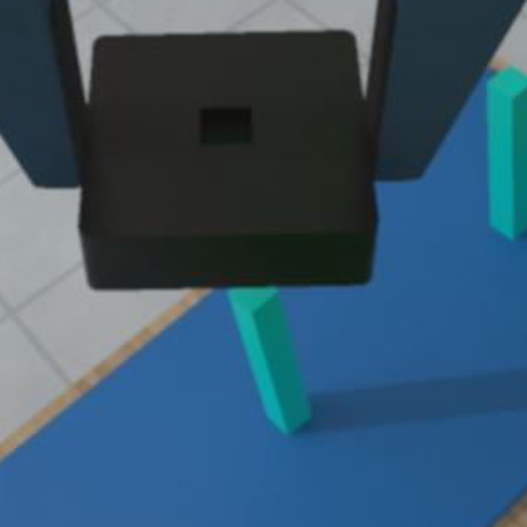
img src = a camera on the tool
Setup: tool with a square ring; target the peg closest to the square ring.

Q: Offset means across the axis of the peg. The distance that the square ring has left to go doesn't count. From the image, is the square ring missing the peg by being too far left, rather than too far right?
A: No
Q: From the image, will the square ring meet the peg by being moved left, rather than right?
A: Yes
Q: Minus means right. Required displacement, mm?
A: 0.9 mm
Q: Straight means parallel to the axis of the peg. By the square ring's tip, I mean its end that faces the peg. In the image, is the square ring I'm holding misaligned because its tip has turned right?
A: No
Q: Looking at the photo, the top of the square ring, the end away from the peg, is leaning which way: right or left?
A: right
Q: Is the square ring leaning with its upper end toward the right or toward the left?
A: Its upper end is leaning toward the right.
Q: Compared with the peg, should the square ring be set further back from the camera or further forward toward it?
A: Further back
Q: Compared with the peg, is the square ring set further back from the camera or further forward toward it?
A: Further forward
